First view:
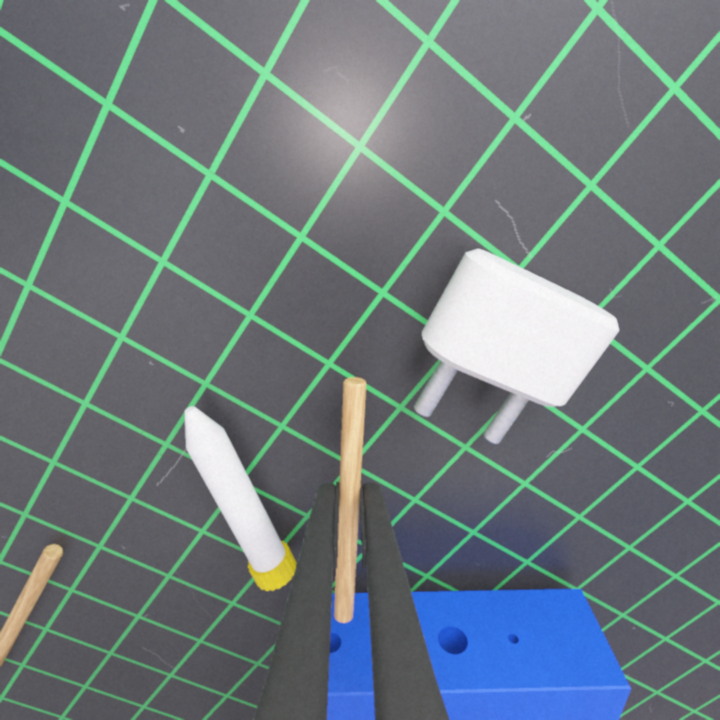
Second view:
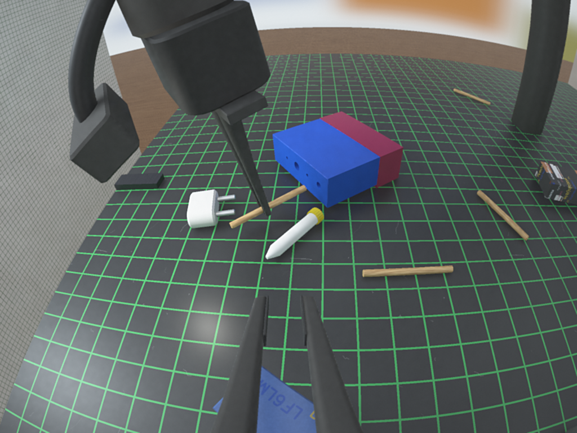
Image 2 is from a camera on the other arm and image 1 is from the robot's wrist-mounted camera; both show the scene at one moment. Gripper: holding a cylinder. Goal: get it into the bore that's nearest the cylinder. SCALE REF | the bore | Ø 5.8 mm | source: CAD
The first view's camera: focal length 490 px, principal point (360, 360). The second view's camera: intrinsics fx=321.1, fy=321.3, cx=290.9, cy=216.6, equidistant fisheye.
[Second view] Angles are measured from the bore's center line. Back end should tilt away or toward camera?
toward
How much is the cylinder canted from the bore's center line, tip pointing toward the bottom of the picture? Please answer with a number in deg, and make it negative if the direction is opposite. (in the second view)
-4
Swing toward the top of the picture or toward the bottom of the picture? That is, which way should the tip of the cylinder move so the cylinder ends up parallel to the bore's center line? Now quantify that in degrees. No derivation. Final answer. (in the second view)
down, 4°
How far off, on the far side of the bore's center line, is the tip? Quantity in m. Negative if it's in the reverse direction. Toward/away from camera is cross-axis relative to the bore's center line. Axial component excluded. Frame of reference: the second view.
0.003
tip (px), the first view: (343, 616)
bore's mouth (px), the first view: (330, 642)
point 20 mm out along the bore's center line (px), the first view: (329, 591)
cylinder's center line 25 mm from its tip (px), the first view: (347, 536)
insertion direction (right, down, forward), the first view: [0.00, 0.90, 0.44]
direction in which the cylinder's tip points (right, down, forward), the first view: [-0.05, 0.95, 0.31]
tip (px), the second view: (305, 187)
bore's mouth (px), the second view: (318, 185)
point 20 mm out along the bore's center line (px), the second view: (297, 194)
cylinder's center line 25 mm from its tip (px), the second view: (277, 201)
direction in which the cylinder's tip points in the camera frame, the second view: [0.86, -0.46, 0.21]
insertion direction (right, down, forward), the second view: [0.85, -0.39, 0.34]
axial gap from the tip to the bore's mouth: 0.011 m
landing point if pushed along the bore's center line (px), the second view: (316, 182)
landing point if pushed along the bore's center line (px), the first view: (344, 642)
